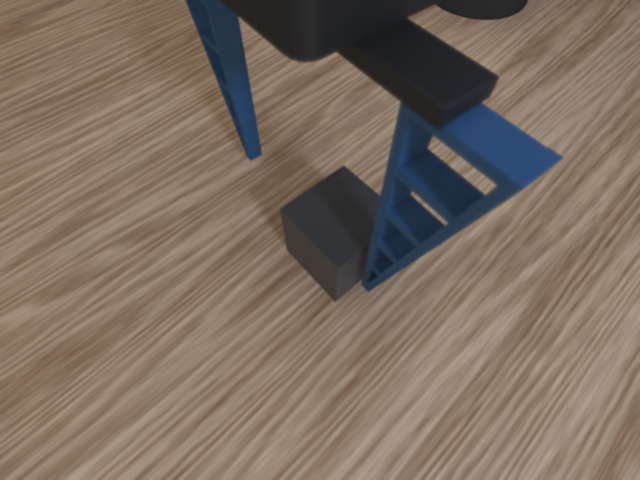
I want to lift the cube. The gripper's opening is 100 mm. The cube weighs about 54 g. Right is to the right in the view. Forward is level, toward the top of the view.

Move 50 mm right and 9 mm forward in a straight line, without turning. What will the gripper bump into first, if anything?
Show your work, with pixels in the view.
Path of the gripper's tip: (306, 212) to (396, 199)
Height above the table: 10 mm to 10 mm
Nothing is in the way.
Answer: Nothing
